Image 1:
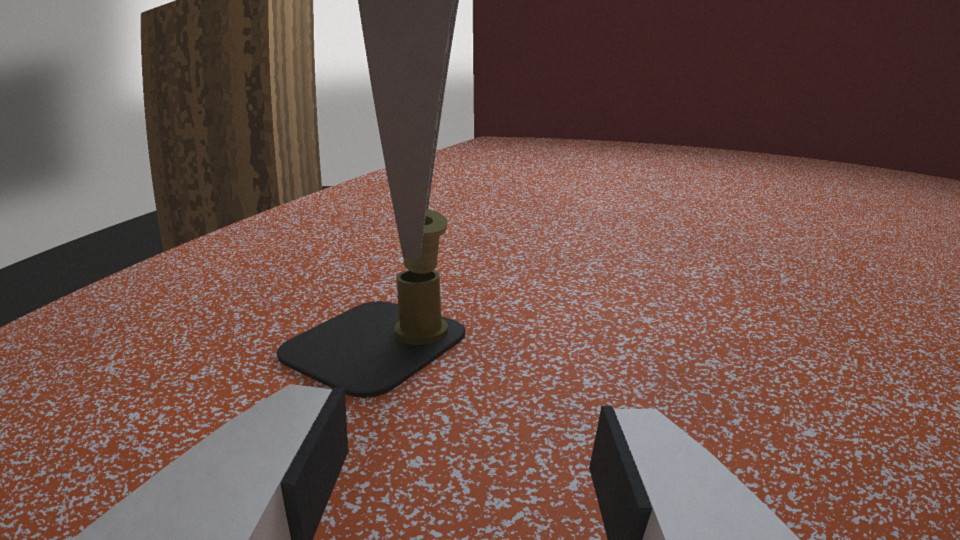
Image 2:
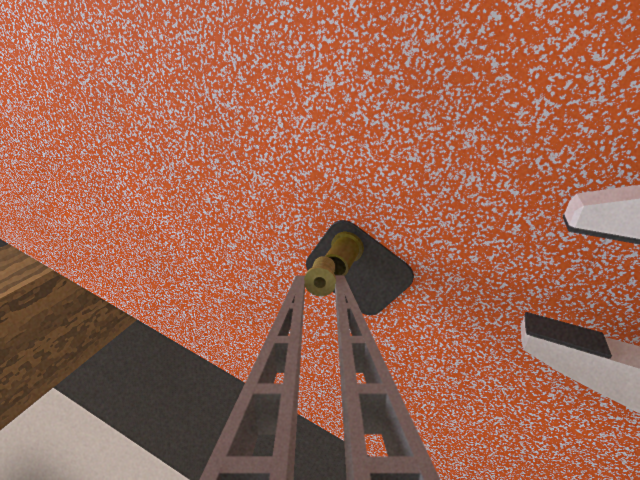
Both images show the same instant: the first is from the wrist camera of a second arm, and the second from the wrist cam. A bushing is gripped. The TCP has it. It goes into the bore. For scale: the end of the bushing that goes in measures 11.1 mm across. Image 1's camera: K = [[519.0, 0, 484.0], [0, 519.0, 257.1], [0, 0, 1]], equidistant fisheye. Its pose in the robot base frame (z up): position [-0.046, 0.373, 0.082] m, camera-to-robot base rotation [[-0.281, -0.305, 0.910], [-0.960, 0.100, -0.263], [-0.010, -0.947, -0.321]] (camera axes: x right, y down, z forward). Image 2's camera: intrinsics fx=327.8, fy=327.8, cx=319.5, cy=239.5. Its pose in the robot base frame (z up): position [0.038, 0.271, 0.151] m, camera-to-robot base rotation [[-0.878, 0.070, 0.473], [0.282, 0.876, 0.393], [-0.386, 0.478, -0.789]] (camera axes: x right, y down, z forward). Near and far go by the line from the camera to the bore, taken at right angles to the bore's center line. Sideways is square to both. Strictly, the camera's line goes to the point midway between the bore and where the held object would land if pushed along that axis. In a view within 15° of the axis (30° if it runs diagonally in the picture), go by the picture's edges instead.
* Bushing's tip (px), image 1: (420, 263)
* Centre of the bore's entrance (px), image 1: (417, 275)
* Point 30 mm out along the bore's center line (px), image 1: (413, 184)
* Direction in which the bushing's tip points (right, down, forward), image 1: [-0.14, 0.82, 0.55]
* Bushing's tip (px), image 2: (324, 266)
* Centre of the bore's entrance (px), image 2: (335, 266)
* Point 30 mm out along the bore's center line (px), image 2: (311, 303)
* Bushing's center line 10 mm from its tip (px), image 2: (321, 275)
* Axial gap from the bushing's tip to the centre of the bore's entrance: 2.5 mm
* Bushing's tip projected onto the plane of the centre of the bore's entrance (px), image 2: (326, 263)
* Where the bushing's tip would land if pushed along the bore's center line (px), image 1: (420, 270)
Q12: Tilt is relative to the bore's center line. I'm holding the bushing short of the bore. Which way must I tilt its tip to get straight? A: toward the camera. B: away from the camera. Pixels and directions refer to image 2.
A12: A
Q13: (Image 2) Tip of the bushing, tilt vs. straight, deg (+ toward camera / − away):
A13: -14.7°
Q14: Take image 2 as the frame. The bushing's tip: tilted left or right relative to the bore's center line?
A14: Left
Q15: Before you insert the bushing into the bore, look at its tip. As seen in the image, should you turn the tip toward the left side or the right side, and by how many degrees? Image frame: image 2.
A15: The right side, 9.2 degrees
